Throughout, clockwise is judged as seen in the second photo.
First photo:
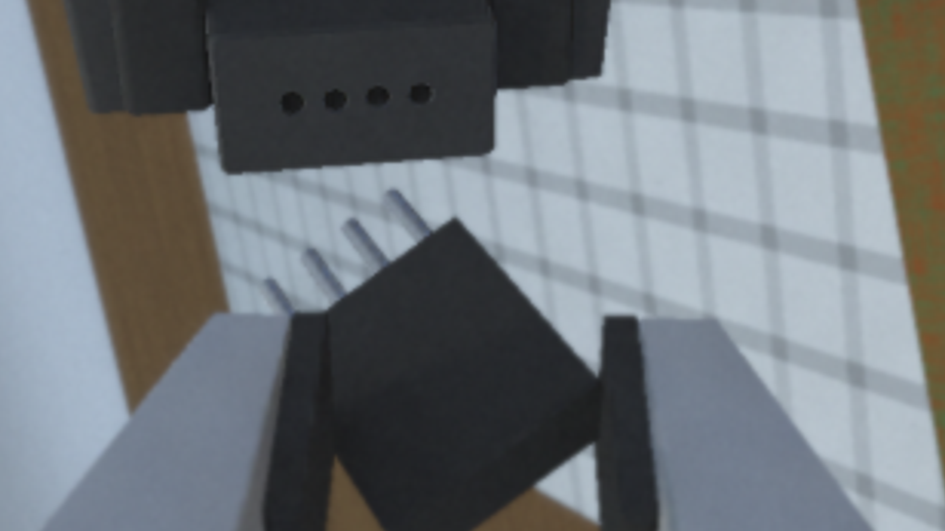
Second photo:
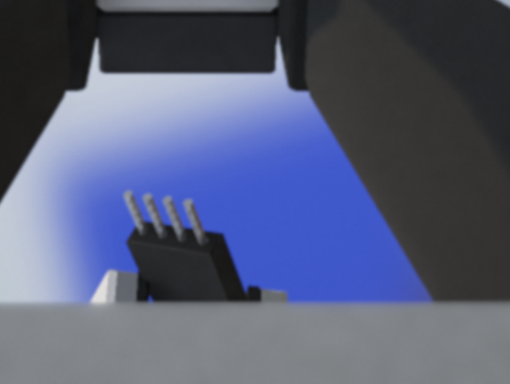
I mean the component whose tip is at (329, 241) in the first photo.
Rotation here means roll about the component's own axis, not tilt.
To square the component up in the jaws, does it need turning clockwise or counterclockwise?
counterclockwise
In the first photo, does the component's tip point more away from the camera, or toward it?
away
